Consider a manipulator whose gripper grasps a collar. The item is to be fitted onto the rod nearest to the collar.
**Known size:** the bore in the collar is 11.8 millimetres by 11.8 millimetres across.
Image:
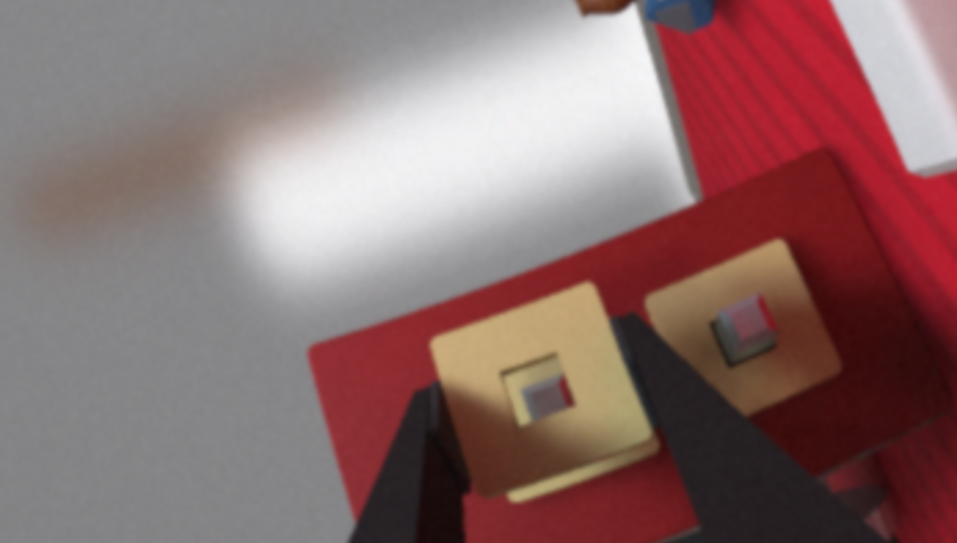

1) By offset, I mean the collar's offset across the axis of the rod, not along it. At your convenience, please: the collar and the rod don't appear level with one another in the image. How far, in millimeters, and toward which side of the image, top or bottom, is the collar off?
Toward the top, 1.0 mm
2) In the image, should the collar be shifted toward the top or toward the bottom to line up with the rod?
Toward the bottom
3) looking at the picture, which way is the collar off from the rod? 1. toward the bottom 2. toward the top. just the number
2
